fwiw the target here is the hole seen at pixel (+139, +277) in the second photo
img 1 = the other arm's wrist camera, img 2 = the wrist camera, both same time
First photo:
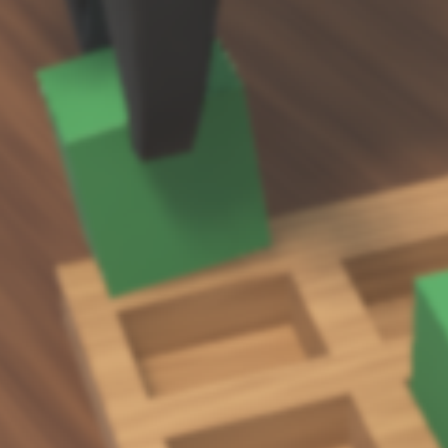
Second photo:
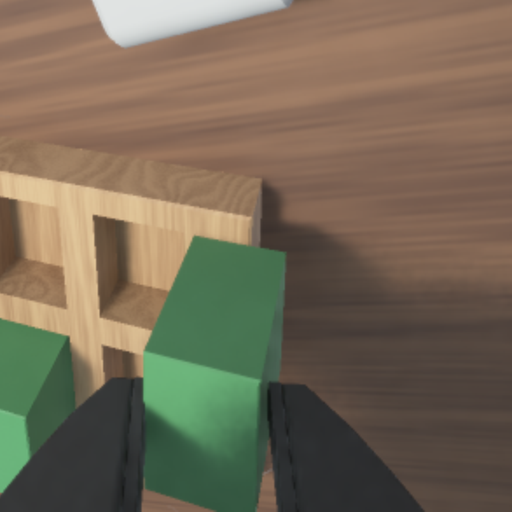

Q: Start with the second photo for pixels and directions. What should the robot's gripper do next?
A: Swing the grasped component's tail end 6 degrees away from the viewer, pivoting on its leading end. Move the grasped component 19.7 mm to the left and 6.4 mm away from the viewer. Then slide it straight in.

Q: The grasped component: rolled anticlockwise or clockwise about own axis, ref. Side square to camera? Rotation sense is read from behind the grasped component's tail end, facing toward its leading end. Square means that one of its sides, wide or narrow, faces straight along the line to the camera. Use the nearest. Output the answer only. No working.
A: Anticlockwise
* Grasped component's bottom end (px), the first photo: [175, 238]
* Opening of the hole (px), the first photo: [221, 332]
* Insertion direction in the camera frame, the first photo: [0.07, 0.71, 0.70]
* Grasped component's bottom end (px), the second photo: [237, 301]
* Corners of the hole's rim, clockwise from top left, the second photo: [92, 214], [183, 232], [184, 338], [99, 317]
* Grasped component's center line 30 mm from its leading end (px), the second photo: [201, 431]
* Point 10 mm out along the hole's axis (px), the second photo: [122, 314]
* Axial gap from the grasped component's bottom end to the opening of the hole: 1.6 mm
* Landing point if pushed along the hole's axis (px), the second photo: [239, 295]
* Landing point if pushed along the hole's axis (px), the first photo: [175, 246]

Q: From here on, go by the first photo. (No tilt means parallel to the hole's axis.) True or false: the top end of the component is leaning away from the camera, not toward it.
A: False

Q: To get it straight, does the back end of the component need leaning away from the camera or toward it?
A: Away from the camera
